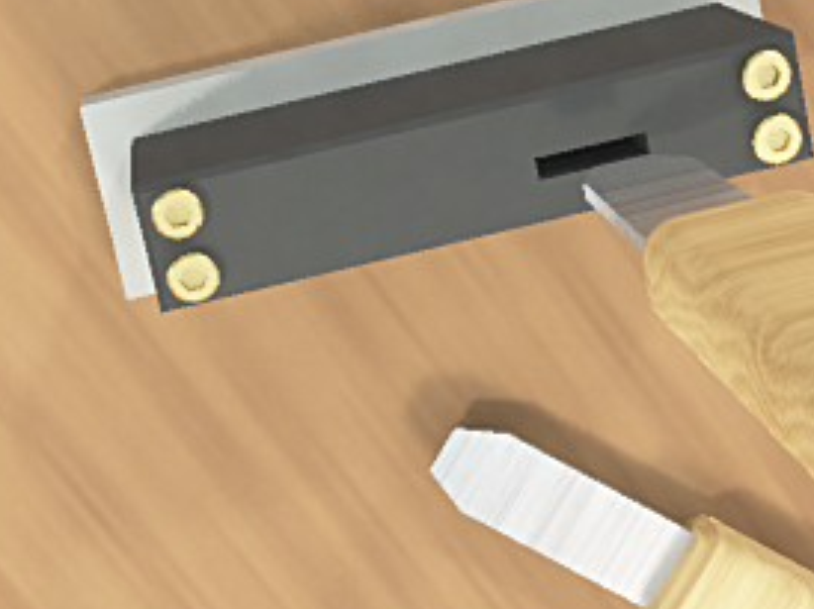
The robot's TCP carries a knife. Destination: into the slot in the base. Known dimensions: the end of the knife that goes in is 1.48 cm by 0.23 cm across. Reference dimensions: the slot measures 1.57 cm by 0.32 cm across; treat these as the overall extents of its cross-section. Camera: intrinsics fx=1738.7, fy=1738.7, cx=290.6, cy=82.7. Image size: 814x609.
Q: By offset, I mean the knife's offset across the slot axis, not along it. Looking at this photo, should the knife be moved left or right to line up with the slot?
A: It should be moved left.

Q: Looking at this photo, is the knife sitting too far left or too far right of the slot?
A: It's sitting too far right.

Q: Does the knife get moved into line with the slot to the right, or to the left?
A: left
